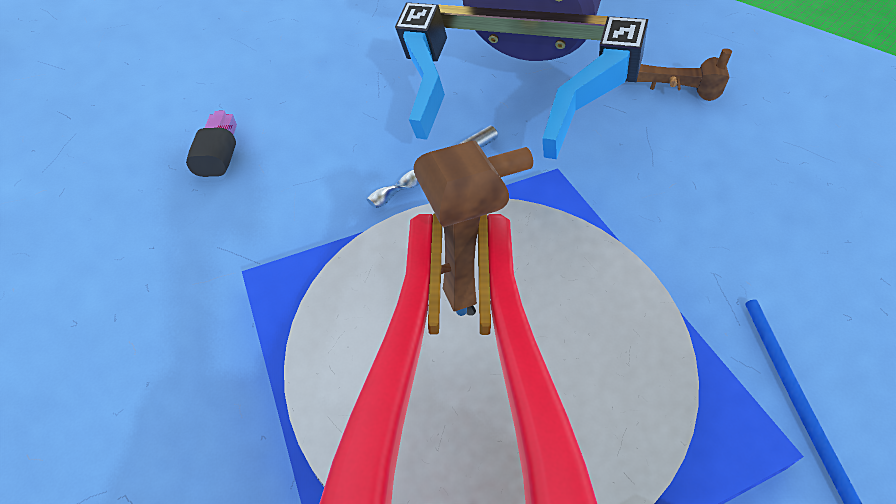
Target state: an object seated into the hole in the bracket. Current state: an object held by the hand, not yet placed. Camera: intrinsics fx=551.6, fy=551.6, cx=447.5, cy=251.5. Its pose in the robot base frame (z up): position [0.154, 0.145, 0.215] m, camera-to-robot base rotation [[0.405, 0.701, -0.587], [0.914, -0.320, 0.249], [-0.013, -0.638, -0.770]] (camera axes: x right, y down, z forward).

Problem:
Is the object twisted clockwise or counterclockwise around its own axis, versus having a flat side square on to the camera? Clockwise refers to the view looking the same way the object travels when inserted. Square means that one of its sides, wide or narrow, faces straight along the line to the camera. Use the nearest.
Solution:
counterclockwise

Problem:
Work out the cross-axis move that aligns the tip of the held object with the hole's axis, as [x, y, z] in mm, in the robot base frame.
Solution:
[-14.2, 10.1, 0.0]

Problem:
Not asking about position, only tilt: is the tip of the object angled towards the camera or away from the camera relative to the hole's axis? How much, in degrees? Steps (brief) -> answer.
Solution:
If it were straight, the object would be seen about 34° from end-on
It's seen about 34° from end-on
Its top leans 34 - 34 = 0°
Answer: 0 degrees

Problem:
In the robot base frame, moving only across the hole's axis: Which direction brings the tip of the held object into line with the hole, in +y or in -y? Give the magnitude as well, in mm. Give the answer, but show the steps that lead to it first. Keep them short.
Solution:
Move right ≈ 2.9 mm, along [0.44, 0.90, 0.00]
Move away from the camera ≈ 17.2 mm, along [-0.90, 0.44, 0.00]
y: 2.9 × 0.9 + 17.2 × 0.44 = 10.2 mm
Answer: 10.2 mm +y

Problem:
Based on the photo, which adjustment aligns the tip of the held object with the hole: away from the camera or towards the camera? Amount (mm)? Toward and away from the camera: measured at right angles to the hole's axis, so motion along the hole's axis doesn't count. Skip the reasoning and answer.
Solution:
17.2 mm away

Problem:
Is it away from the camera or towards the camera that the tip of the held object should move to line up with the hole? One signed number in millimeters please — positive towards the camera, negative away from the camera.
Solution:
-17.2

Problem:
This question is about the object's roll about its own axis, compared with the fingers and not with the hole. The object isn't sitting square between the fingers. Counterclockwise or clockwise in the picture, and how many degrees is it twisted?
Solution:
Counterclockwise, 23°

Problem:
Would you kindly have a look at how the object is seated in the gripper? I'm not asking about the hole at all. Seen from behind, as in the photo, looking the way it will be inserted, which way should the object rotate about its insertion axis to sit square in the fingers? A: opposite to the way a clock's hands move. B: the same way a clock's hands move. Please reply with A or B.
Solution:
B

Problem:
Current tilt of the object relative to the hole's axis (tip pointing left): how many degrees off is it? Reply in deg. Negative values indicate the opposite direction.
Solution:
0

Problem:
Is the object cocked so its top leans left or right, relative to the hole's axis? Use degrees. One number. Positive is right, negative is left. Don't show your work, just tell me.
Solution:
0

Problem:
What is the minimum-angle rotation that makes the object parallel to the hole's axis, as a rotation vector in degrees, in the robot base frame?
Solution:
[0, 0, 0]

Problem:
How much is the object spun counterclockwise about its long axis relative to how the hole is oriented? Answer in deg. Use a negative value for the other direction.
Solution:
-2
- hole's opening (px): (468, 307)
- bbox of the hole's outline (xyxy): [461, 300, 475, 315]
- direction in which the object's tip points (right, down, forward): [0.01, 0.64, 0.77]
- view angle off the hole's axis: 34 degrees
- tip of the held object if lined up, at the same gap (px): (470, 260)
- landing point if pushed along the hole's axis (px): (459, 351)
